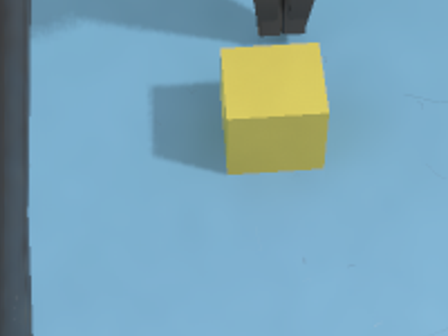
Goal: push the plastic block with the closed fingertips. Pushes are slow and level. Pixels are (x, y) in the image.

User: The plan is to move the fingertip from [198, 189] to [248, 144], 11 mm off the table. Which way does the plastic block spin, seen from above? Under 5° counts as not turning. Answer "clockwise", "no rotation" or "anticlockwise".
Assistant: no rotation
